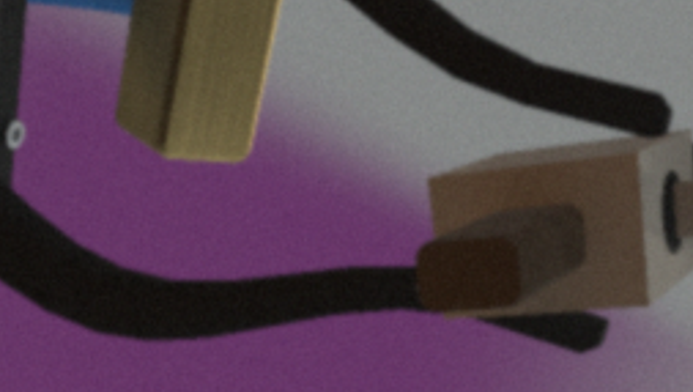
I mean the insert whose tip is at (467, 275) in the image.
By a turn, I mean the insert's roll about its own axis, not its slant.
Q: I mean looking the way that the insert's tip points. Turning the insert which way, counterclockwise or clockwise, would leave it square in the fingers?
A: Counterclockwise

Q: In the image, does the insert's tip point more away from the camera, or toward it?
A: Toward
